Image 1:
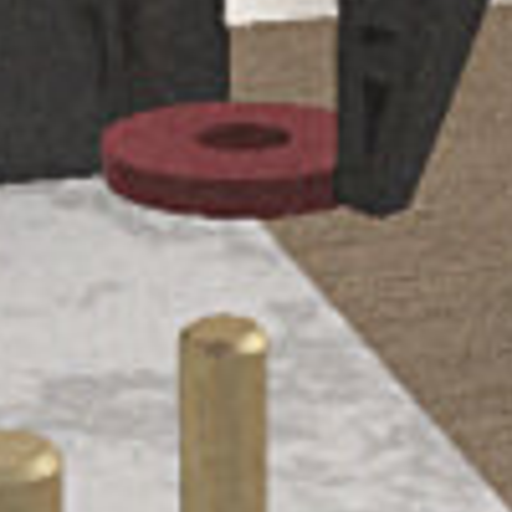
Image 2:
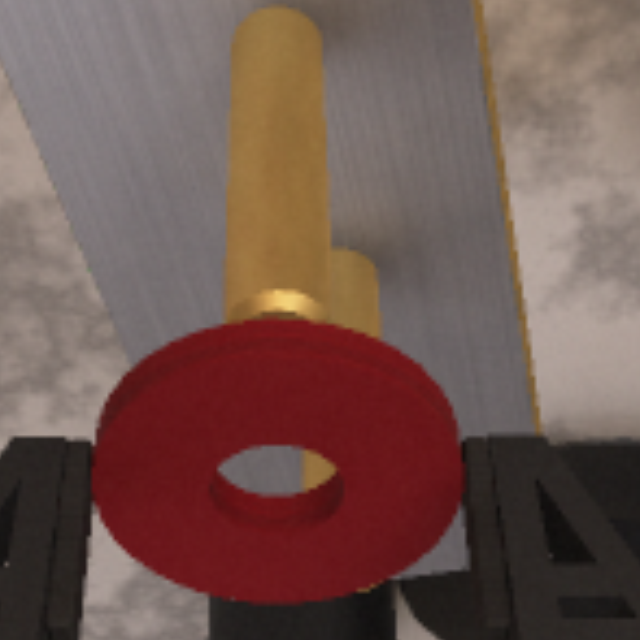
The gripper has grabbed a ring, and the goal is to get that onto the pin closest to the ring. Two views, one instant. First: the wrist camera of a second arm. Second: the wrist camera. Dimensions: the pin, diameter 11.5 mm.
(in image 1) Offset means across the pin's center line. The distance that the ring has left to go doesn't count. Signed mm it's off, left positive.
-2.4 mm

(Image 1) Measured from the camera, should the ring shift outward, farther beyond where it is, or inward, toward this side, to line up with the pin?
Inward

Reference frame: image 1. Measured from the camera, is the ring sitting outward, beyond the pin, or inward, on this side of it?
Outward

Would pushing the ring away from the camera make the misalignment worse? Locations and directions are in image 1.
Yes
